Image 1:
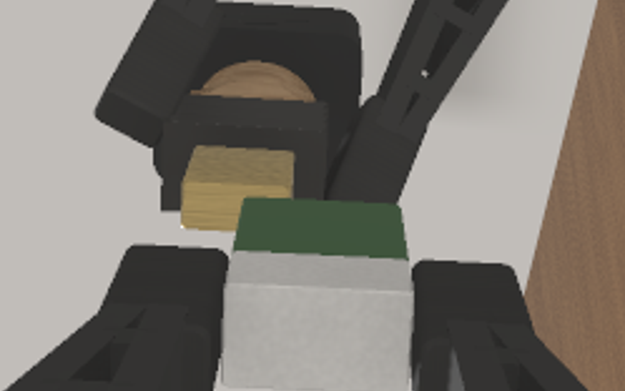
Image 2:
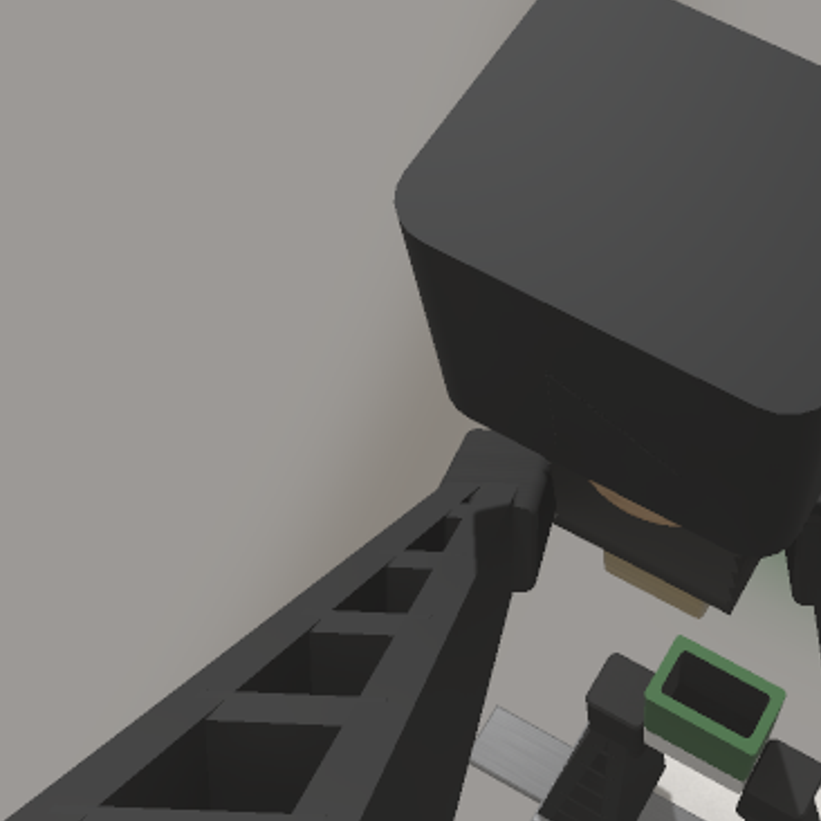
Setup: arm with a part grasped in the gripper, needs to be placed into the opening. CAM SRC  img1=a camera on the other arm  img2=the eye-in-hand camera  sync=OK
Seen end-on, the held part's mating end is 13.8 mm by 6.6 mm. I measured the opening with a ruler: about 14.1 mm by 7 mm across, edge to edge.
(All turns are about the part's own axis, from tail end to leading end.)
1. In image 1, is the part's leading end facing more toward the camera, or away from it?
toward
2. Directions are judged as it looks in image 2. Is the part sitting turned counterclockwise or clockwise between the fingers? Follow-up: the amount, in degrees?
clockwise, 26°
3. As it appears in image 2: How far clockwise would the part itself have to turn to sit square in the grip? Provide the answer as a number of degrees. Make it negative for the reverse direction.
-26
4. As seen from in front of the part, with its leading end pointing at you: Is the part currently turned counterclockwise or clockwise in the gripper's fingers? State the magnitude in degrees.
counterclockwise, 26°
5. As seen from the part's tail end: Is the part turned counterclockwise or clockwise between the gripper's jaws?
clockwise
